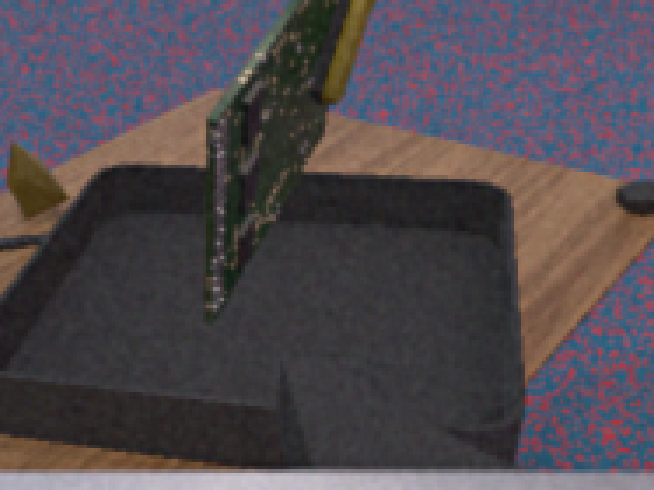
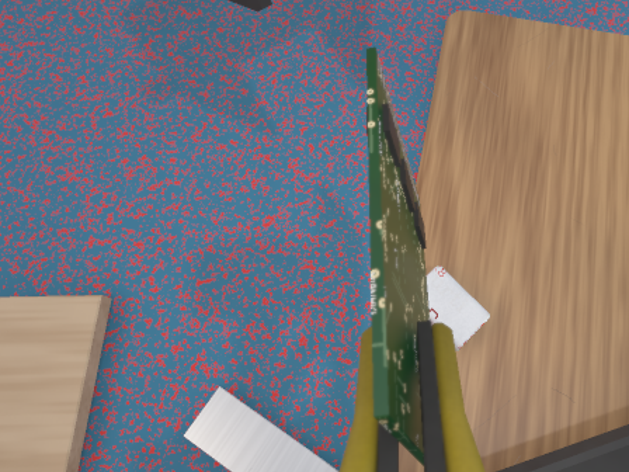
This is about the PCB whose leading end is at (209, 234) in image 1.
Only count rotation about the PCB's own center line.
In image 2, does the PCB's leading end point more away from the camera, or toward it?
away

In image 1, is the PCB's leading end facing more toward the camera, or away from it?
toward

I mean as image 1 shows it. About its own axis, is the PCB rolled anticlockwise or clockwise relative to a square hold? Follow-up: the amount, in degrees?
10° clockwise
